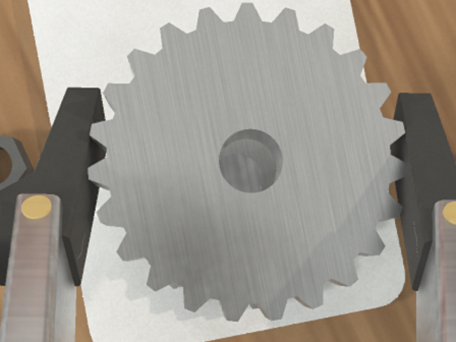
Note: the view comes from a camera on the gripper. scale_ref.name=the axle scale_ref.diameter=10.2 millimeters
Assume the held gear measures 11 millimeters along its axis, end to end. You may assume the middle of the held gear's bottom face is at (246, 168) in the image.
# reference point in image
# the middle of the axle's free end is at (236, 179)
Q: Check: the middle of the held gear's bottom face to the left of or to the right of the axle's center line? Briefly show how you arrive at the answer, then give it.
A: Lower end at (246, 168), axle at (236, 179)
Gap along the axis ≈ 5.8 mm
Pushed straight on, it lands at (246, 172)
Its miss has a component of 10.4 px to the right
Scale that way ≈ 5.12 px/mm
Offset = 10.4 / 5.12 = 2.0 mm
Final answer: Right

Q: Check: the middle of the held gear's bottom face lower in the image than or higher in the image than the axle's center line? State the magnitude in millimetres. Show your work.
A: Lower end at (246, 168), axle at (236, 179)
Gap along the axis ≈ 5.8 mm
Pushed straight on, it lands at (246, 172)
Its miss has a component of 7.5 px toward the top of the picture
Scale that way ≈ 5.1 px/mm
Offset = 7.5 / 5.1 = 1.5 mm
Final answer: Higher, 1.5 mm

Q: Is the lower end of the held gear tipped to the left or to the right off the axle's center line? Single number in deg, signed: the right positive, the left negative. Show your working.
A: Lower end at (246, 168)
10 mm back along its center line: (250, 161)
If it were straight, that would be at (246, 161)
The difference has a component of 4.2 px to the right
At about 5.71 px/mm, that's 4.2 / 5.71 = 0.7 mm
Its back end leans asin(0.7 / 10) = 4° that way, so its lower end points to the left
Final answer: -4
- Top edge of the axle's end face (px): (236, 154)
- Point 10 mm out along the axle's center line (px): (235, 173)
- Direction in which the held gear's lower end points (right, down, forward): [-0.09, 0.05, 0.99]
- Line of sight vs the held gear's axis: 8°
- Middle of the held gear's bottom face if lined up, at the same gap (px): (235, 176)
